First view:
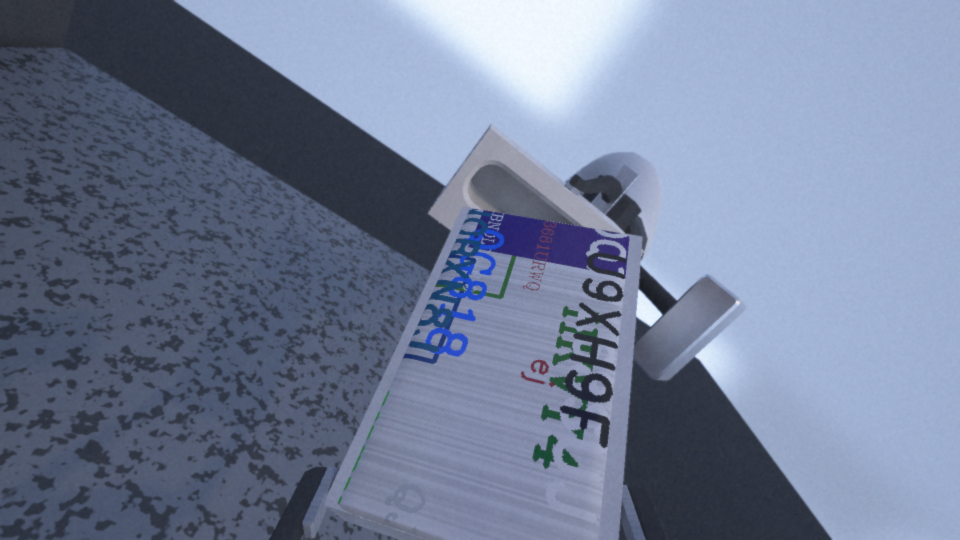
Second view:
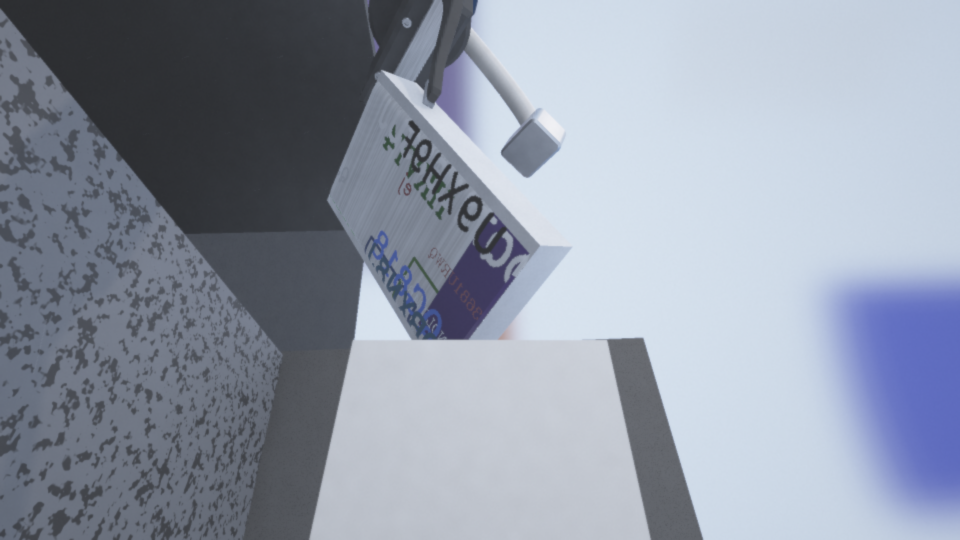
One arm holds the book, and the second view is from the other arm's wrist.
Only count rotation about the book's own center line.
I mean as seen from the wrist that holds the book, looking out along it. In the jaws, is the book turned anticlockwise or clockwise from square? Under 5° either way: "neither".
neither

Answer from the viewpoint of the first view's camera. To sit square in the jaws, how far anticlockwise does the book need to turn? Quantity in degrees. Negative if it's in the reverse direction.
-4

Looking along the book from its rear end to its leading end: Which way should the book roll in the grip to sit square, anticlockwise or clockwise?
clockwise

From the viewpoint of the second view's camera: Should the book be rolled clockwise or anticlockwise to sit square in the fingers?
anticlockwise

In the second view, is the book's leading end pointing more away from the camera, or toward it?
toward
